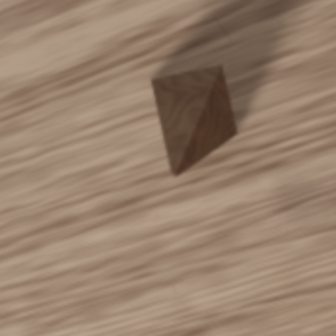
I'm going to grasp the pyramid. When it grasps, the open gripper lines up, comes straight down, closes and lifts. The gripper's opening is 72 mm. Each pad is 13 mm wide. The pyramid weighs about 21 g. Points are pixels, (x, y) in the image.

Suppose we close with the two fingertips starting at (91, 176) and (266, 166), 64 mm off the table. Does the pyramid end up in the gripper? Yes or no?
Yes
